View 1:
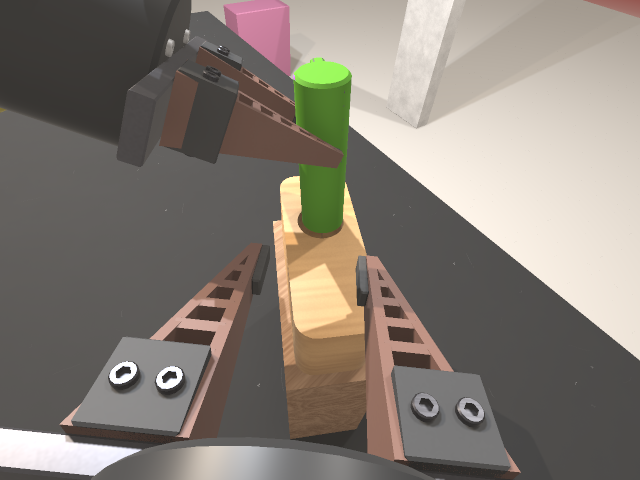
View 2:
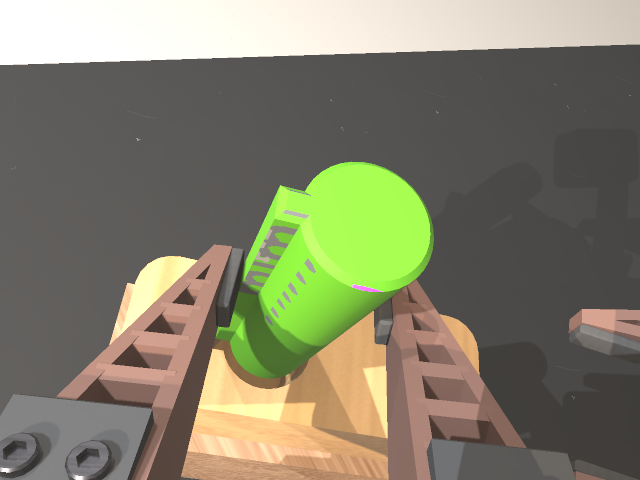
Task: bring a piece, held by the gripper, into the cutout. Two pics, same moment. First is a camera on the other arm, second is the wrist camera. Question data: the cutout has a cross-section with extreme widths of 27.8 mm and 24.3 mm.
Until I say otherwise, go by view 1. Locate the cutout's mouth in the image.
(320, 220)

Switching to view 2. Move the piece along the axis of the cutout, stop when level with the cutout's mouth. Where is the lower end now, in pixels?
(268, 339)

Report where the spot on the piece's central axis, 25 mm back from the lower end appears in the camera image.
(290, 313)

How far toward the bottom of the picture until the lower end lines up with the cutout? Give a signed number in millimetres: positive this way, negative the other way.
0.9

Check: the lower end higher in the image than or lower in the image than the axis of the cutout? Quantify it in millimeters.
0.9 mm higher

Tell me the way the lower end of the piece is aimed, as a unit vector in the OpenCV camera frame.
[-0.28, 0.39, 0.88]

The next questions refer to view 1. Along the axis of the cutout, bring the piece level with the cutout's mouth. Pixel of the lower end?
(322, 220)

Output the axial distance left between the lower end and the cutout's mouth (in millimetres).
0.7

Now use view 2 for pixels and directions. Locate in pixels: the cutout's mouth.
(267, 343)

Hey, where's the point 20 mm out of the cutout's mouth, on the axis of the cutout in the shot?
(287, 320)

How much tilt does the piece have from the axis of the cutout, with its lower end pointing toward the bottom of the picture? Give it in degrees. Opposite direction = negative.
-3

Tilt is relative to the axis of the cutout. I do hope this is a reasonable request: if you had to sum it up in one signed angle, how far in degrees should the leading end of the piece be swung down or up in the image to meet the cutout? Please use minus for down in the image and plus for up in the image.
-3°

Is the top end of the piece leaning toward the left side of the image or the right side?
Left side

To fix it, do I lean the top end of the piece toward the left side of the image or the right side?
Right side

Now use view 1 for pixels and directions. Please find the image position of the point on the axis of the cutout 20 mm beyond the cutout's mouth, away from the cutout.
(322, 192)

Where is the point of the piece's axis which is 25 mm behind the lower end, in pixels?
(322, 182)

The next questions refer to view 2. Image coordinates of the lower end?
(269, 339)

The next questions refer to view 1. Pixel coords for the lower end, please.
(322, 219)

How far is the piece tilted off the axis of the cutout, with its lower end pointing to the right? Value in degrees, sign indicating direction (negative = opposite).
3
